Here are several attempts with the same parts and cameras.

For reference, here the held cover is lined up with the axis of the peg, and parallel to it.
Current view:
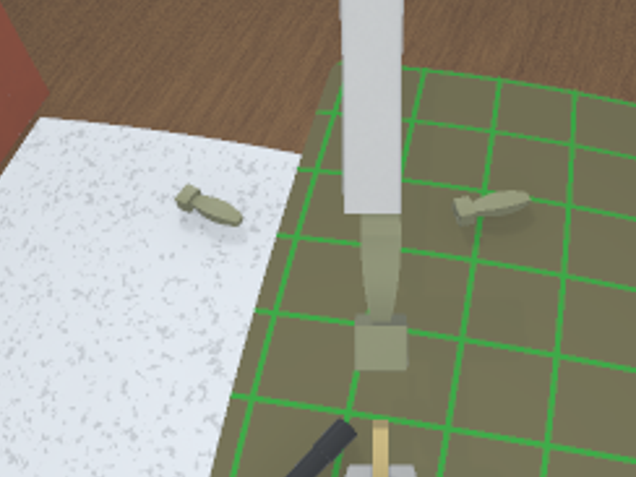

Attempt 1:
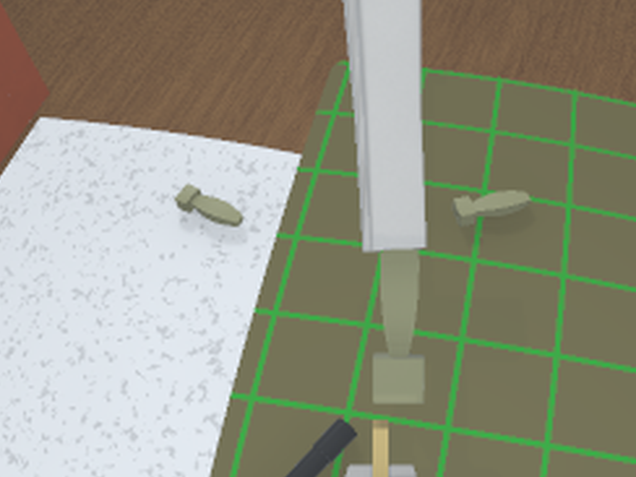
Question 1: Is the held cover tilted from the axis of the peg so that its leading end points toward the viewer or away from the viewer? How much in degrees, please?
9 degrees toward

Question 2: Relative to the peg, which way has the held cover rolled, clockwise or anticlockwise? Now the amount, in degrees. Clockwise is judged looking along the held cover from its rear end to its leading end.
2 degrees clockwise

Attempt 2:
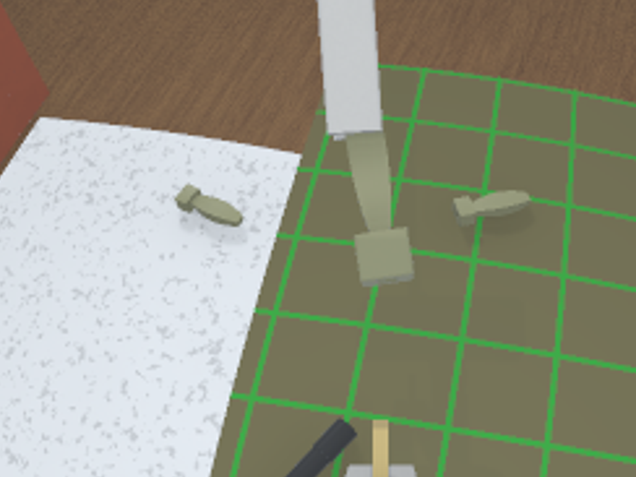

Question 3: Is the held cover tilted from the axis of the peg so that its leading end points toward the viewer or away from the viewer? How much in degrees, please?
14 degrees toward

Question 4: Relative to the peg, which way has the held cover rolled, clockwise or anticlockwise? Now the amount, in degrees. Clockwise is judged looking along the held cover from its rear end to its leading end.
0 degrees

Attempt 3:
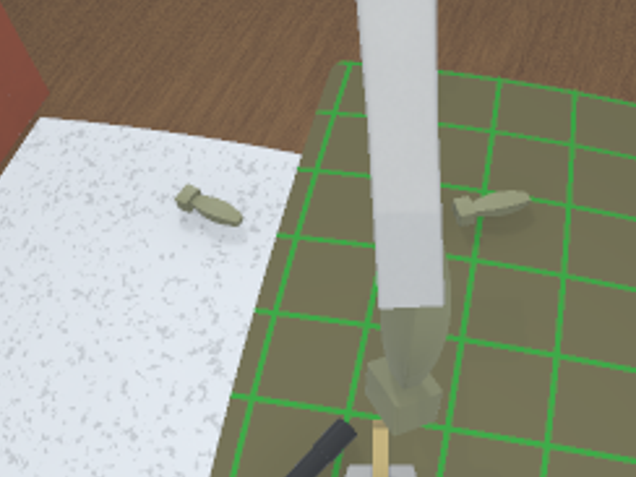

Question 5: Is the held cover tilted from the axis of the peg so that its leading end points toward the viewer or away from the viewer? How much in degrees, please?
32 degrees away

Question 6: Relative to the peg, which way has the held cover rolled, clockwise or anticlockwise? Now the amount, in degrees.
29 degrees anticlockwise
